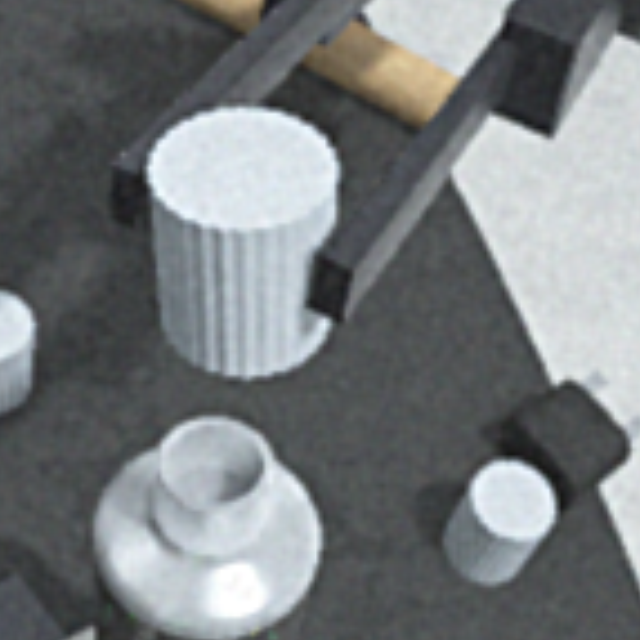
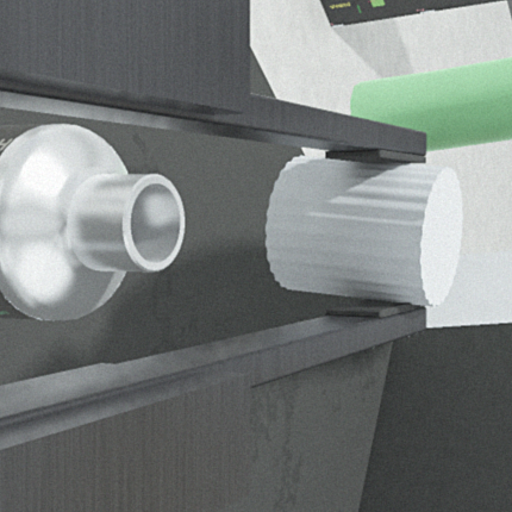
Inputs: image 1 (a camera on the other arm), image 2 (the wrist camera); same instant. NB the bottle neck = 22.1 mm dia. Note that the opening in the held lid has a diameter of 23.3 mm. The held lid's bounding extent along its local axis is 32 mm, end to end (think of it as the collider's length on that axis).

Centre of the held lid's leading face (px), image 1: (245, 312)
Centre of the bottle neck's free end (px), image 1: (215, 463)
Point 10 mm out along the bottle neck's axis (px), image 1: (219, 430)
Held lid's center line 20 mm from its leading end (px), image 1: (244, 224)
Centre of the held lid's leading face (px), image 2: (297, 222)
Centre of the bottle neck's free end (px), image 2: (156, 223)
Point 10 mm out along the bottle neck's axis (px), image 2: (194, 223)
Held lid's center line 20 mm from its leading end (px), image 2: (387, 231)
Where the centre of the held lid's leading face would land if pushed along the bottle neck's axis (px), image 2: (144, 221)
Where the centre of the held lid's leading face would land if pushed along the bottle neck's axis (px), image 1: (229, 448)
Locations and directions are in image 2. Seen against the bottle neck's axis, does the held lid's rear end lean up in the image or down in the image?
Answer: Down
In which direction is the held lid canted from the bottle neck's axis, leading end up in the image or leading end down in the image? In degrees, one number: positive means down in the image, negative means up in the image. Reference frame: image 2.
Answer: -5
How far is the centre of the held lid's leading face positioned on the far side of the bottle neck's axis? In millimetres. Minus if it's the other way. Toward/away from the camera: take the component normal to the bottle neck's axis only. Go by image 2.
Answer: -4.3
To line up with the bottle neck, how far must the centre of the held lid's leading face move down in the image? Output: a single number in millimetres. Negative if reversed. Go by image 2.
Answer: 0.4
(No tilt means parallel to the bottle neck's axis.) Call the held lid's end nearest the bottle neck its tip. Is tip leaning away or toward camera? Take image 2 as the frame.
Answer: toward
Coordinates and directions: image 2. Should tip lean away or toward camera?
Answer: away
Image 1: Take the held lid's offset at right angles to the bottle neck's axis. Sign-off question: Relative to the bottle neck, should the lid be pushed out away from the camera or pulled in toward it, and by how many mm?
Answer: In toward the camera, 3.7 mm
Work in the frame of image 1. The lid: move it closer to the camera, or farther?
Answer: Closer
